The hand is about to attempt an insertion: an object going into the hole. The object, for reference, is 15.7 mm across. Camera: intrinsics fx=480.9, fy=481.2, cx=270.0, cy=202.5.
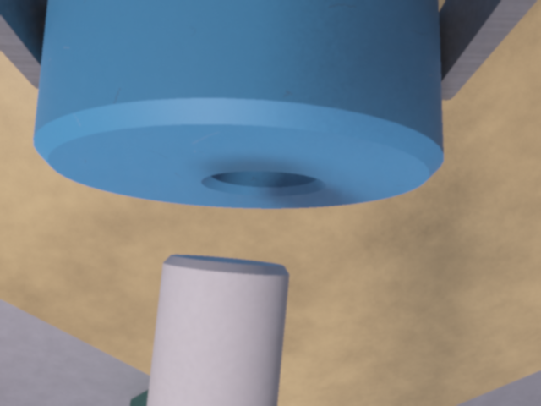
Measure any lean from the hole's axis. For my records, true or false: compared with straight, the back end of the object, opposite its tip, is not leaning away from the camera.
False

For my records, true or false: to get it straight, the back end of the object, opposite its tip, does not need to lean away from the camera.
True

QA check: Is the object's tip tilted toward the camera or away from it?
The tip is tilted 5° toward the camera.

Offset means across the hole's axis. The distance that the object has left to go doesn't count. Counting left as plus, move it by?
-4.7 mm

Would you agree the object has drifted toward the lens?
Yes

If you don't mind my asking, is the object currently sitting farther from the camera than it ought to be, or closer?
closer

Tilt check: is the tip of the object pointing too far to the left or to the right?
right

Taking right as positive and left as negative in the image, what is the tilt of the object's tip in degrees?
4°
